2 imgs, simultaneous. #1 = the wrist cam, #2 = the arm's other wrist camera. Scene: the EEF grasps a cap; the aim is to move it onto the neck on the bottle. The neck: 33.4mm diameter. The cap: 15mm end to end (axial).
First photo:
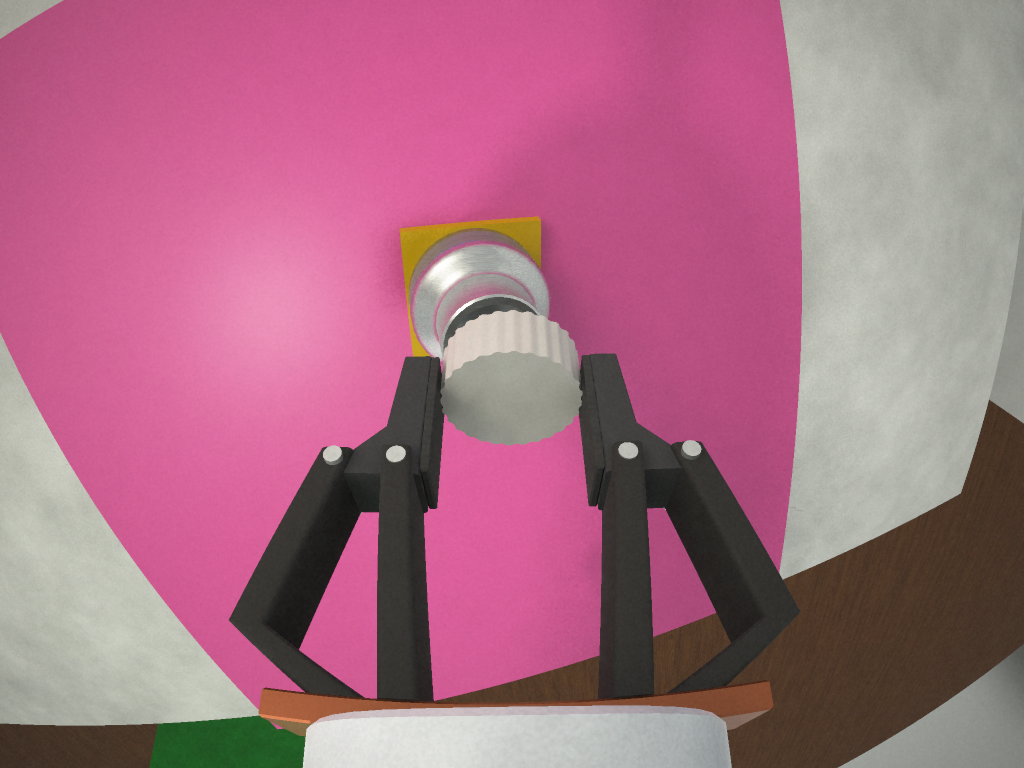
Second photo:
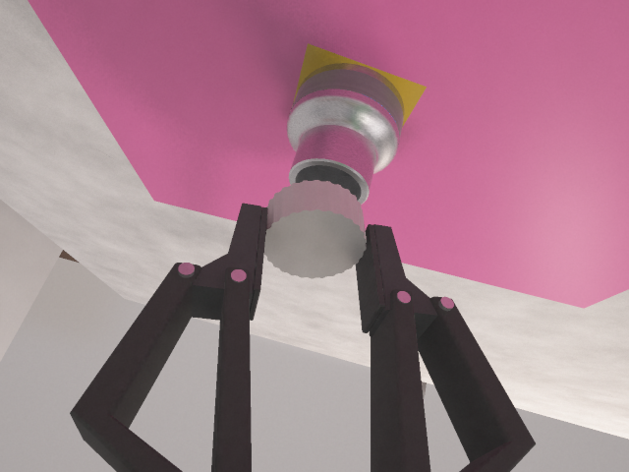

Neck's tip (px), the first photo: (495, 345)
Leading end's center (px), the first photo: (510, 361)
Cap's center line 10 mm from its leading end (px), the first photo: (511, 387)
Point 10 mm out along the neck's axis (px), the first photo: (501, 360)
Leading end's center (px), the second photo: (313, 217)
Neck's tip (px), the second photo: (327, 187)
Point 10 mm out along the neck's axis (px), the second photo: (322, 207)
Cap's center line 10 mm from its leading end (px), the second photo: (314, 236)
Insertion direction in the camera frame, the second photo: [0.24, -0.85, 0.48]
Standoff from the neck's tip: 14.4 mm
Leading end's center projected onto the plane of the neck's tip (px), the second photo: (322, 188)
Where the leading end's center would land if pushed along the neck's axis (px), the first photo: (501, 339)
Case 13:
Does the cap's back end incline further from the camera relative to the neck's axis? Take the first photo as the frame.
Yes
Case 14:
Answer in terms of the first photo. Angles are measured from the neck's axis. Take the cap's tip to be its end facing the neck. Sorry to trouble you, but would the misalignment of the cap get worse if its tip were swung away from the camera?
No
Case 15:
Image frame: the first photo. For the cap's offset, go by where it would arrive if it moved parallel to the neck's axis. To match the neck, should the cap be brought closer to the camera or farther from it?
Farther
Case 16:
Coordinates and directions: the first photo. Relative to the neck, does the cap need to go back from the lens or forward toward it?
Back from the lens, 1.2 mm.
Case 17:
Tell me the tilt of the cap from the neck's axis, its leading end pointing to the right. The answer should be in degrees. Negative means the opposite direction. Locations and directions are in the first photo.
15
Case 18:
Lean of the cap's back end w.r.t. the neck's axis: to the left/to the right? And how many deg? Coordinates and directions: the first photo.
15° left
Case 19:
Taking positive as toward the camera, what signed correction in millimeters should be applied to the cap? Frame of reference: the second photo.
+1.7 mm
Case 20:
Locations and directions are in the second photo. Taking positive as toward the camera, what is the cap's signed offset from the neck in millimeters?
-1.7 mm
